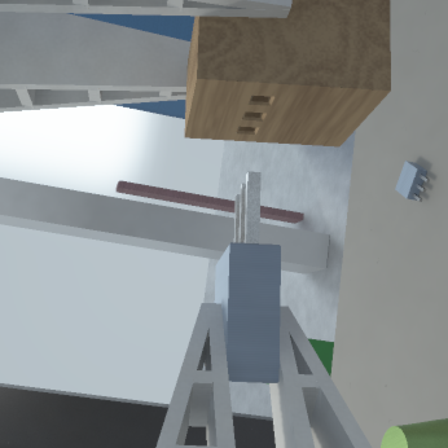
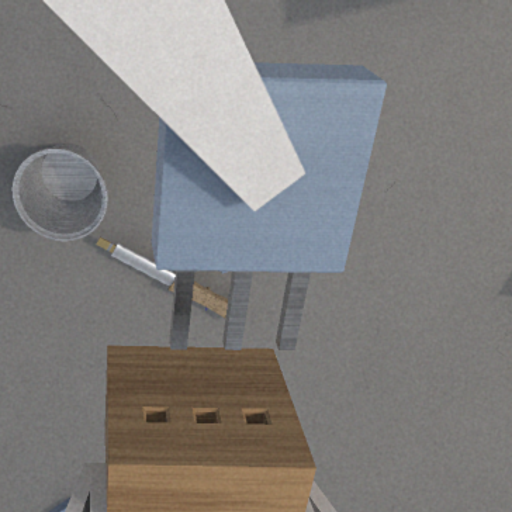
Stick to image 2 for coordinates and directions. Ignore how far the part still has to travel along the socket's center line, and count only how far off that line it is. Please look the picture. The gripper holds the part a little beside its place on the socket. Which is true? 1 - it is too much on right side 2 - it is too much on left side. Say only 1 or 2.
1
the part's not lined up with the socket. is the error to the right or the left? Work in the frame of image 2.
to the right
